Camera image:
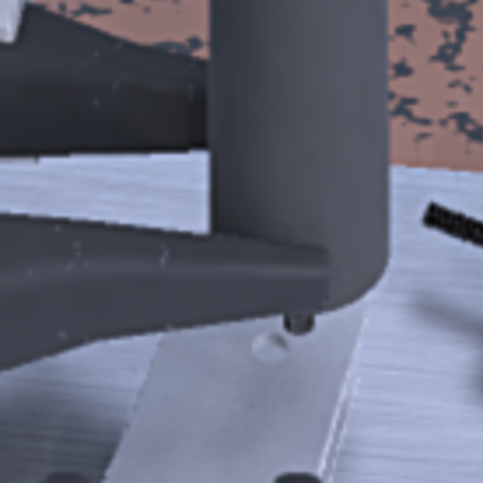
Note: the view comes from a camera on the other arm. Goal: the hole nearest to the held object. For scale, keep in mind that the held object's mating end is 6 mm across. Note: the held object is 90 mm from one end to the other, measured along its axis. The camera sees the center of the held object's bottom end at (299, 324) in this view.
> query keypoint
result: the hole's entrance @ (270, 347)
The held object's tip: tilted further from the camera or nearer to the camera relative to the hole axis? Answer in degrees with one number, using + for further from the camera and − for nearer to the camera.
-3

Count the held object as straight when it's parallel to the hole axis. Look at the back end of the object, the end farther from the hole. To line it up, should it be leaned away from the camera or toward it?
Toward it

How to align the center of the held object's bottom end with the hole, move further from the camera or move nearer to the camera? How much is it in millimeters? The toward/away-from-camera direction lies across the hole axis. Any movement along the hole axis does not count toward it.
Further, 0.2 mm

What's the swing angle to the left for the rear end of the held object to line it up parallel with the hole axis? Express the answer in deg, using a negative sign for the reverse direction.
-2

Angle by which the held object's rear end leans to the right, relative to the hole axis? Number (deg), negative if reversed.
-2
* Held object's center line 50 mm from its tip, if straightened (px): (309, 130)
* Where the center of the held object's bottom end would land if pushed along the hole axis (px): (297, 349)
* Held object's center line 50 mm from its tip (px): (298, 119)
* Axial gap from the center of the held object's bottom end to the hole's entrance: 7.9 mm
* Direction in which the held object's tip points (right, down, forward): [0.03, 0.66, 0.75]
